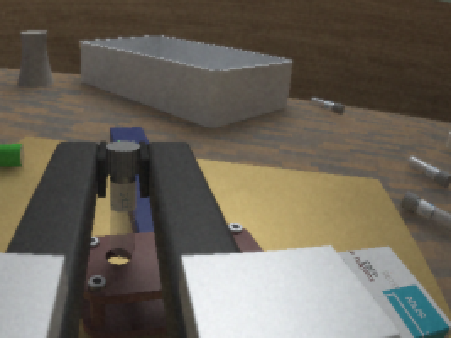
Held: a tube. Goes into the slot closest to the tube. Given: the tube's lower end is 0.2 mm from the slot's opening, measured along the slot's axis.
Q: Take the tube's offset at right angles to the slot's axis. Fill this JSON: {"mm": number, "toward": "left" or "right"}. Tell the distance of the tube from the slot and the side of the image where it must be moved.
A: {"mm": 1.5, "toward": "left"}
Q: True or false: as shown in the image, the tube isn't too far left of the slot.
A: True
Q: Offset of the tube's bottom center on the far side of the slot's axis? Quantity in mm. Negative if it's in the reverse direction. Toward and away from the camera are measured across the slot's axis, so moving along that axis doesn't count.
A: -0.2
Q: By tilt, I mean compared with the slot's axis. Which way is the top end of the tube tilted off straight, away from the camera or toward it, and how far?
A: Away from the camera, 4 degrees
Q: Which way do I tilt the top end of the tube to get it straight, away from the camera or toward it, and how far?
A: Toward the camera, 4 degrees
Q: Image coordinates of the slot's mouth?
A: [118, 256]
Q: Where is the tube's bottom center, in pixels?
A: [123, 256]
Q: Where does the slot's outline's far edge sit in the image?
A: [118, 248]
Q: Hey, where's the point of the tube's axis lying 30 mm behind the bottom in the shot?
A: [123, 175]
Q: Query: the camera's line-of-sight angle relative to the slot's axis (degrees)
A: 52 degrees
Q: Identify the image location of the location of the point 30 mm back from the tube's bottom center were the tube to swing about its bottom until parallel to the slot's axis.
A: [124, 178]
